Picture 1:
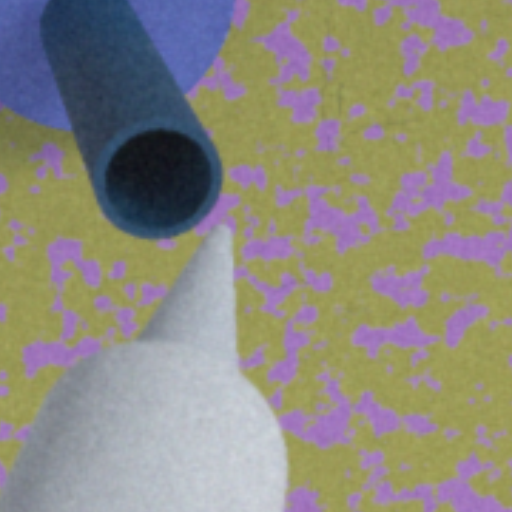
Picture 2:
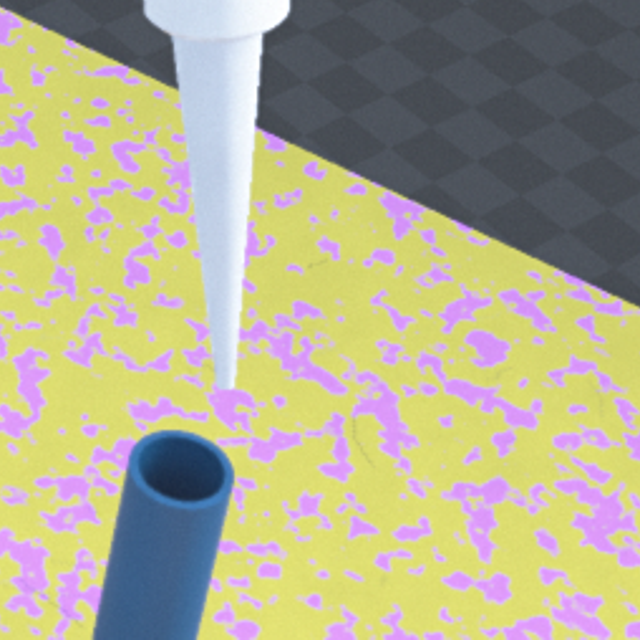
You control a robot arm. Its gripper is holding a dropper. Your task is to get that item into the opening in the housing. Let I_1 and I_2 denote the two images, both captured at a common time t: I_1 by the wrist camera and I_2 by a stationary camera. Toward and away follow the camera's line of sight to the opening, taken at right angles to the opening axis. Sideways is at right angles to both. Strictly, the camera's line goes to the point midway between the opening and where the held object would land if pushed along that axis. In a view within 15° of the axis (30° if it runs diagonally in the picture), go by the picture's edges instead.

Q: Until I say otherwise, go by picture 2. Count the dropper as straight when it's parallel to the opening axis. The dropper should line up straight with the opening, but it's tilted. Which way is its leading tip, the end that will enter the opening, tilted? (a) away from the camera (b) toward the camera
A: b
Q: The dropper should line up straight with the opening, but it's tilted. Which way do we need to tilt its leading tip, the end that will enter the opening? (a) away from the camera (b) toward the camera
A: a
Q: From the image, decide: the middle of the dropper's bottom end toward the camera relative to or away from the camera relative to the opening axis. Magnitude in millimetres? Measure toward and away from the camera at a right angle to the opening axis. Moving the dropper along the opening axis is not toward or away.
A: Toward, 1.1 mm
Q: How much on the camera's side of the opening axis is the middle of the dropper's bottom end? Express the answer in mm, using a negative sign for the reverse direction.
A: 1.1
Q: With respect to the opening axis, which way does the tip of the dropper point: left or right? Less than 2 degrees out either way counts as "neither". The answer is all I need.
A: Right
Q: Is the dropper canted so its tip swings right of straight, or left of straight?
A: Right
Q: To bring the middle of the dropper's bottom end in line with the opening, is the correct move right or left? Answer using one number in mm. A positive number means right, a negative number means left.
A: -3.2
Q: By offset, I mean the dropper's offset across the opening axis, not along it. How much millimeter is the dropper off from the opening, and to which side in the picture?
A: 3.2 mm to the right
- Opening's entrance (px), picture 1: [158, 179]
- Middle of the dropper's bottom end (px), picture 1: [220, 235]
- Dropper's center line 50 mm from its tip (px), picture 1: [164, 431]
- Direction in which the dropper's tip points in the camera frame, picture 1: [0.27, -0.27, 0.92]
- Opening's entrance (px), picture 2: [181, 468]
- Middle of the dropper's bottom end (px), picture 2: [225, 385]
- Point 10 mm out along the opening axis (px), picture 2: [192, 417]
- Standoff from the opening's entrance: 18.4 mm
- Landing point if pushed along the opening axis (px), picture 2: [203, 481]
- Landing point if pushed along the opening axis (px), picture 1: [188, 175]
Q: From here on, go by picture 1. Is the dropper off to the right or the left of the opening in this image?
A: The right
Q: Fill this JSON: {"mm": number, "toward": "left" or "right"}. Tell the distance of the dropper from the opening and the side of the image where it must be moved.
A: {"mm": 3.2, "toward": "left"}
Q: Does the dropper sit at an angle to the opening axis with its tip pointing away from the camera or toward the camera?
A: Away
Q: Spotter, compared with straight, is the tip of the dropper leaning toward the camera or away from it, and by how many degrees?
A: Away from the camera, 10.7°
